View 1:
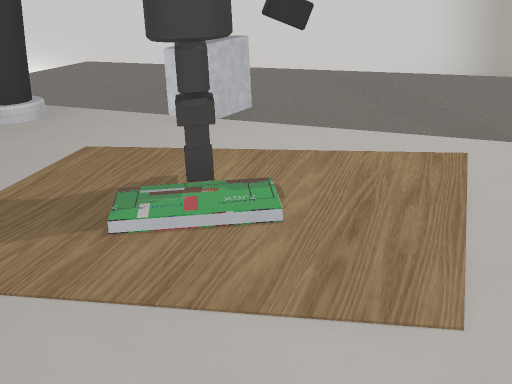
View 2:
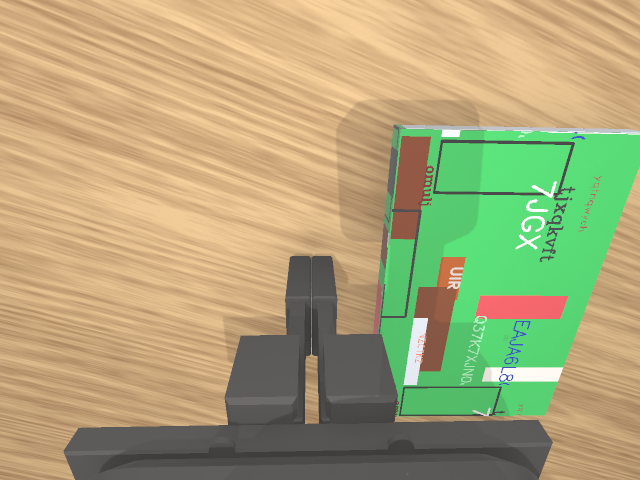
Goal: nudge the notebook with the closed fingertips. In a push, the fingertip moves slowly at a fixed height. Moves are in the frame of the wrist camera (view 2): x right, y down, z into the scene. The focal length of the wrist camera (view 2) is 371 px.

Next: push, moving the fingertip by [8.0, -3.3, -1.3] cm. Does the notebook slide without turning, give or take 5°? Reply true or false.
false

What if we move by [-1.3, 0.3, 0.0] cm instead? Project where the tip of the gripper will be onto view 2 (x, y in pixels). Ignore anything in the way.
[278, 289]

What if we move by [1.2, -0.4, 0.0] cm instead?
[341, 271]
